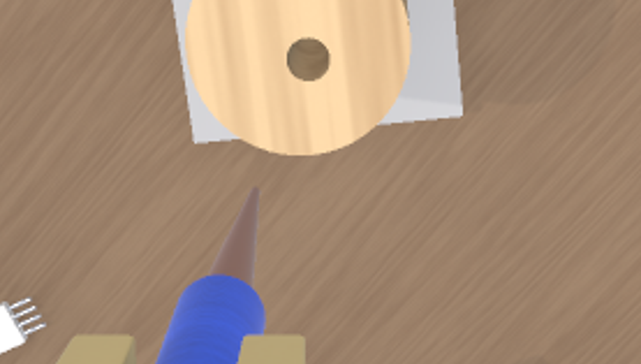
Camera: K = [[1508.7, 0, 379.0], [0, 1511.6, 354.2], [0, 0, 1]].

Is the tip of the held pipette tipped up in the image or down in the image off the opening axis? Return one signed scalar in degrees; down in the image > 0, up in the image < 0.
0.0
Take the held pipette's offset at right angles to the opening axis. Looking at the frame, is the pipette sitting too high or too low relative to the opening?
Too low
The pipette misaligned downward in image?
Yes
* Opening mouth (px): x=308, y=59
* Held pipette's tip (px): x=255, y=191
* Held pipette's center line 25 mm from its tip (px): x=239, y=247
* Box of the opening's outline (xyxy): [286, 37, 330, 81]
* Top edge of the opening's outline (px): x=307, y=37
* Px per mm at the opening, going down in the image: 5.2
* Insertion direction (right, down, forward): [0.00, -0.38, 0.93]
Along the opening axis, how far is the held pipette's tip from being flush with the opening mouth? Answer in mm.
Can't tell exactly from nearly end-on: about 74 to 105 mm. A side view would help.
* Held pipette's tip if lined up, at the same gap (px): x=280, y=184
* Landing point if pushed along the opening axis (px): x=290, y=64
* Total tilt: 0.0 degrees
